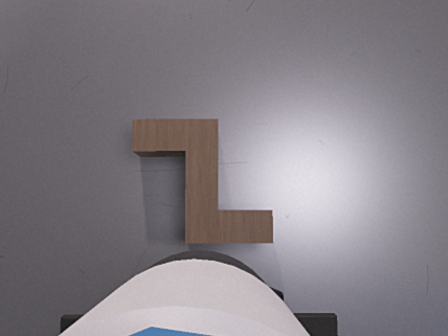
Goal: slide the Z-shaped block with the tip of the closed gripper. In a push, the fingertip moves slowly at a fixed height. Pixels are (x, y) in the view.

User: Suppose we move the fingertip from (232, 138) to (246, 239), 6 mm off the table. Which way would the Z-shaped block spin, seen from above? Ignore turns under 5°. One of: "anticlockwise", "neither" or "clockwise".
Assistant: clockwise
